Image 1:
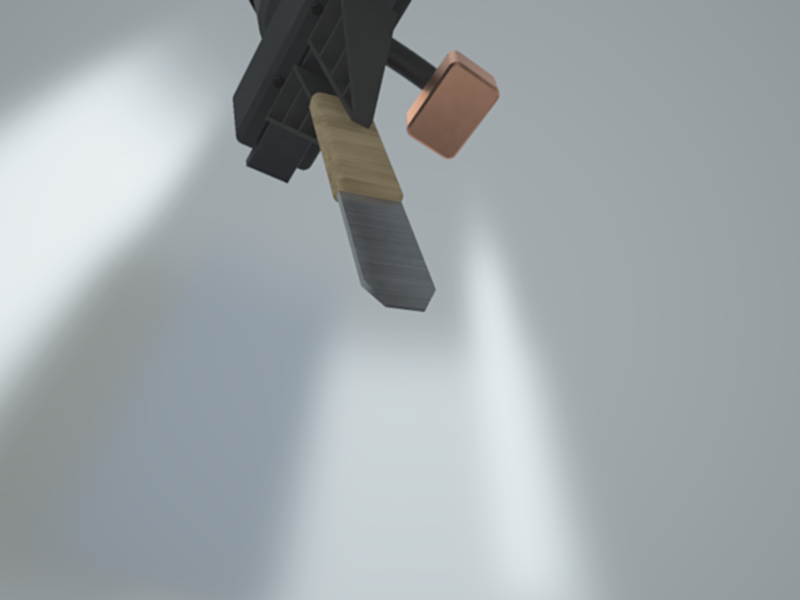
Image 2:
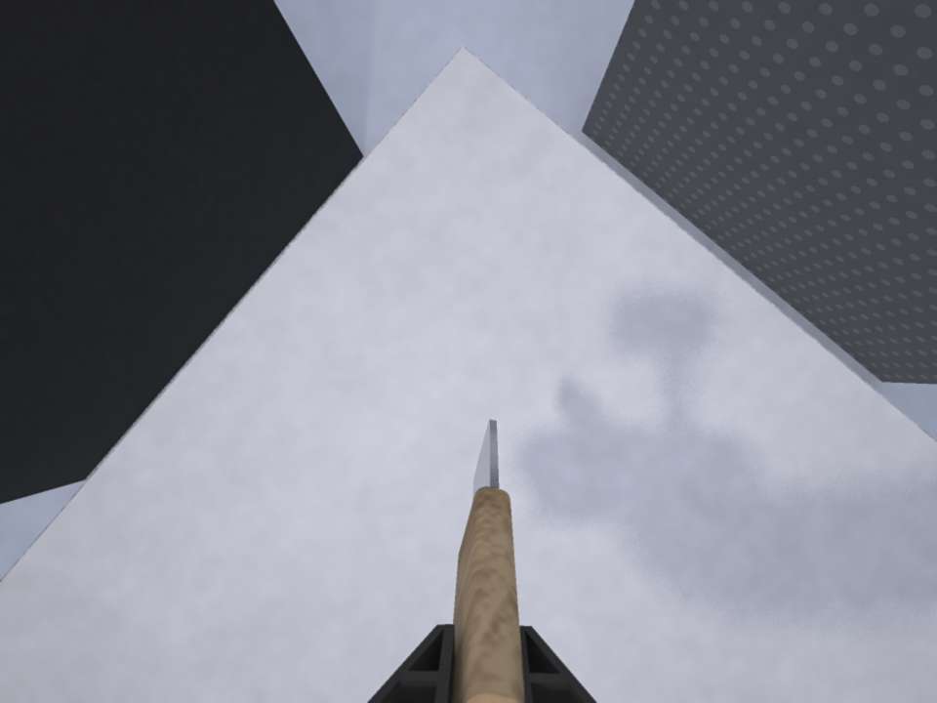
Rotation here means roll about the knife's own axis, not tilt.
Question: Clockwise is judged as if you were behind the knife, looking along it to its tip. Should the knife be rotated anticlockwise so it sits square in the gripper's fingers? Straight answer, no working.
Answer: yes
